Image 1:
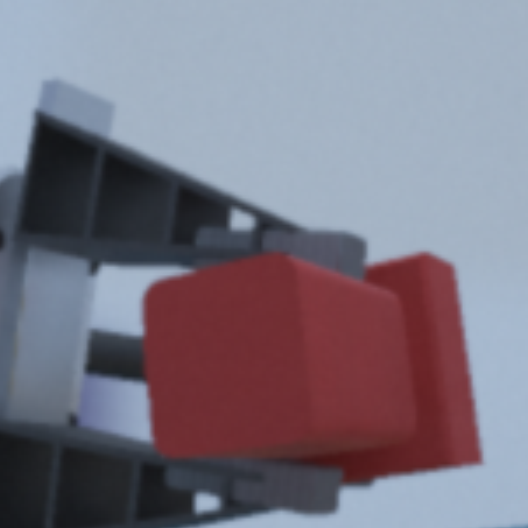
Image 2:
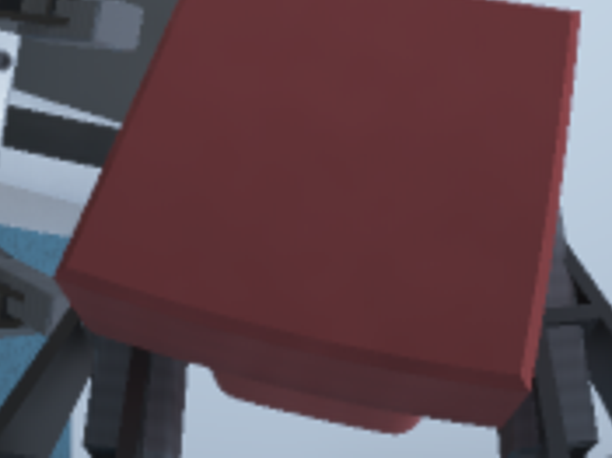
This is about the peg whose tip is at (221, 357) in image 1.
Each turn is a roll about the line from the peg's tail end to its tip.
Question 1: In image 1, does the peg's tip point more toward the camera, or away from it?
Toward

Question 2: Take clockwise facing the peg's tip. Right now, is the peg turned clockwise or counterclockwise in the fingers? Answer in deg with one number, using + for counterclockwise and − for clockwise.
14

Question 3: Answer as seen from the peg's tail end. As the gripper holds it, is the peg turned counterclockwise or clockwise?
Clockwise

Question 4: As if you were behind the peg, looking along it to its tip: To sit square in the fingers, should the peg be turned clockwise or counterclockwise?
Counterclockwise
